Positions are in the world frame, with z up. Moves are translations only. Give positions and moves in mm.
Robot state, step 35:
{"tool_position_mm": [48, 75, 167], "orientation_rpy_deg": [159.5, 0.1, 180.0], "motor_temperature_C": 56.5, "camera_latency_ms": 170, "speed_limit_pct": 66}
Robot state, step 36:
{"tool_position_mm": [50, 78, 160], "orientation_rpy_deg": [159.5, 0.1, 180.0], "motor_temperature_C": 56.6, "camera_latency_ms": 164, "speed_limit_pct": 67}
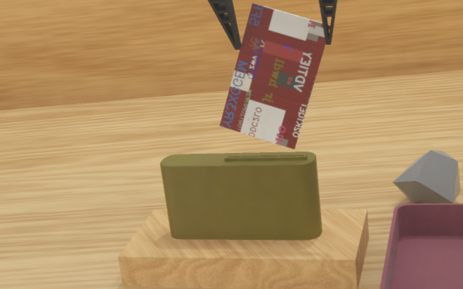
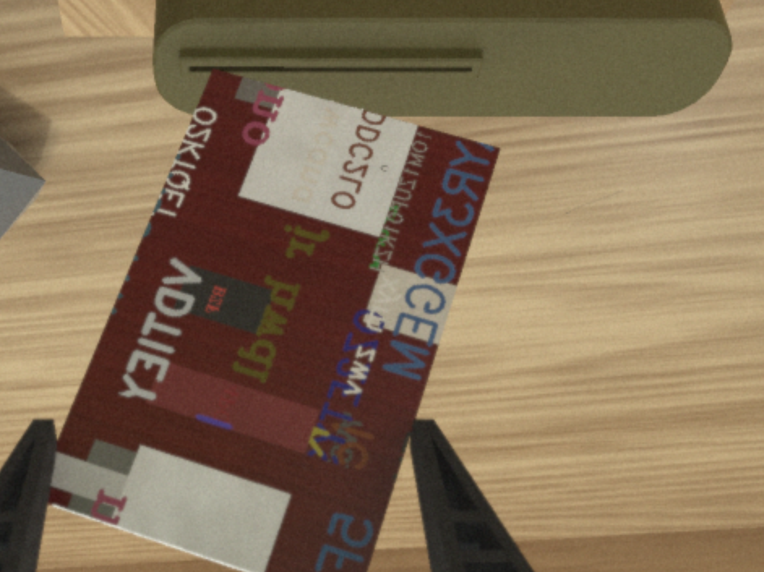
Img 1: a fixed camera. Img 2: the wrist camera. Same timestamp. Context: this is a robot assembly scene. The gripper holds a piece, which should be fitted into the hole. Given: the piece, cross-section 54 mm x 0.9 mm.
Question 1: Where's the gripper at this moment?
[50, 78, 160]
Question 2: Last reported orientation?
[159.5, 0.1, 180.0]
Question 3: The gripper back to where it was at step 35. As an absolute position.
[48, 75, 167]
